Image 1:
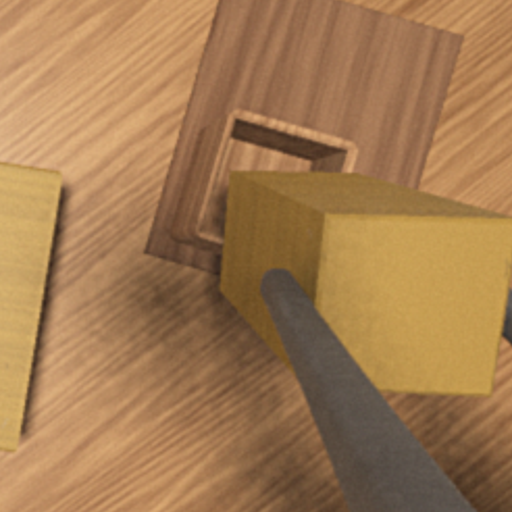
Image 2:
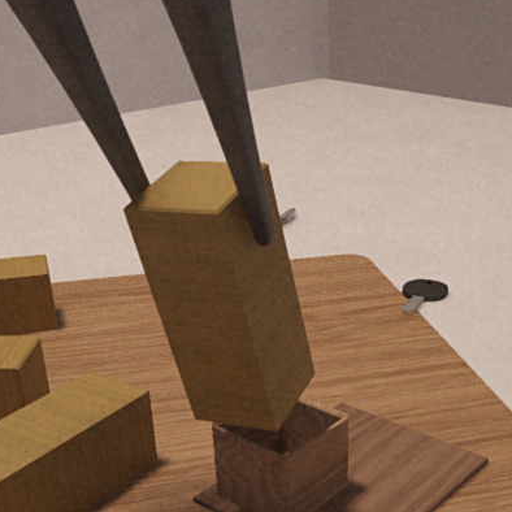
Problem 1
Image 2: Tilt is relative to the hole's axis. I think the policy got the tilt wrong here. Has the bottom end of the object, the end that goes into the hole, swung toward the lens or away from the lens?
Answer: away
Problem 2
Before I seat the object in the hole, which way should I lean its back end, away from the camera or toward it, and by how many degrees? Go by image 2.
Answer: Away from the camera, by 8 degrees.
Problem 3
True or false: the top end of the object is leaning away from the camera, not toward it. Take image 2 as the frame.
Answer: False
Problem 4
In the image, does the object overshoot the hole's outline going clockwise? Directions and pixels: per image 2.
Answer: No.
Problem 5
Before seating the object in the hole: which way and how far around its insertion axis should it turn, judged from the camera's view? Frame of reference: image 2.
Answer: clockwise 15°
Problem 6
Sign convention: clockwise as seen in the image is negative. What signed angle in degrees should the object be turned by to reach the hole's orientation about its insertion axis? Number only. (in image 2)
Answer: -15
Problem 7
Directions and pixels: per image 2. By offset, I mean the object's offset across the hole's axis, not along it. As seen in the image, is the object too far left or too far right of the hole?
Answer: Too far left
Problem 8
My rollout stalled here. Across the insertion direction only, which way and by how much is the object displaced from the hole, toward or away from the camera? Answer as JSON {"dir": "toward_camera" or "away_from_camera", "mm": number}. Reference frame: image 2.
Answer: {"dir": "toward_camera", "mm": 10}
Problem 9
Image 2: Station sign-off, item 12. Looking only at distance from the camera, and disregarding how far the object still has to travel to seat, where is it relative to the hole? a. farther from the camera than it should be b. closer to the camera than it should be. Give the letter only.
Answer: b
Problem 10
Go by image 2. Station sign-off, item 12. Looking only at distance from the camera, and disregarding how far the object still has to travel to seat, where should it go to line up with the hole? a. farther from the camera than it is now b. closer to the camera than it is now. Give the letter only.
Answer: a
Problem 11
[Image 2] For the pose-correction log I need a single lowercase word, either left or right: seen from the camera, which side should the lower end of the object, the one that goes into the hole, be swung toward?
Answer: left
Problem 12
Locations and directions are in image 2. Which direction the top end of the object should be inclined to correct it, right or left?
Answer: It should be inclined to the right.
